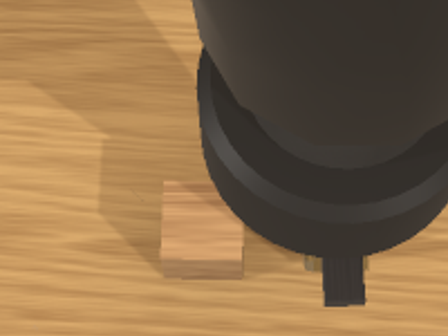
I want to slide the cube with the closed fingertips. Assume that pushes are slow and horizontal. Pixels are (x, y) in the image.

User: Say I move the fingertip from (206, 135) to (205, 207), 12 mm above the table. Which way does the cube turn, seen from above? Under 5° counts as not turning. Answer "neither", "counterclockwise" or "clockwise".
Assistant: neither
